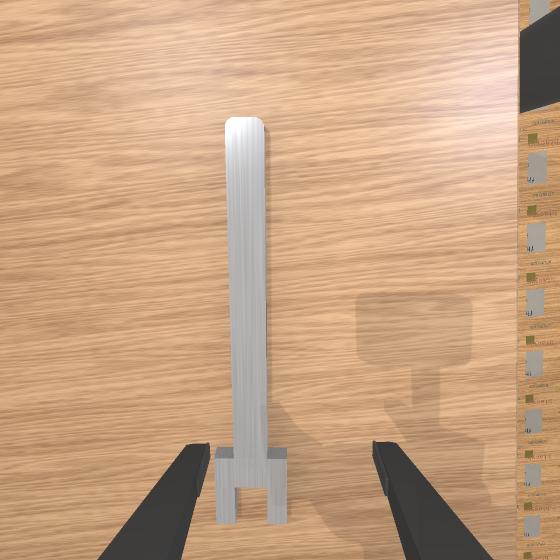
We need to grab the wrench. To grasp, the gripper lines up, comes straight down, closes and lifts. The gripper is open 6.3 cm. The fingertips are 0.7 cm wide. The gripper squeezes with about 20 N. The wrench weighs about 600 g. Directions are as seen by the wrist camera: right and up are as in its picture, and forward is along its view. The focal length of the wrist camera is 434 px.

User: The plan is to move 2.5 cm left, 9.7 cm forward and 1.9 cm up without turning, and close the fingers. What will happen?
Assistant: It's held firmly, and lifts cleanly.

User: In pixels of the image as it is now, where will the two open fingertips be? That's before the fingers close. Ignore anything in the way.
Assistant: [194, 357] and [296, 356]

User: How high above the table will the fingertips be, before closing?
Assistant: 0.8 cm
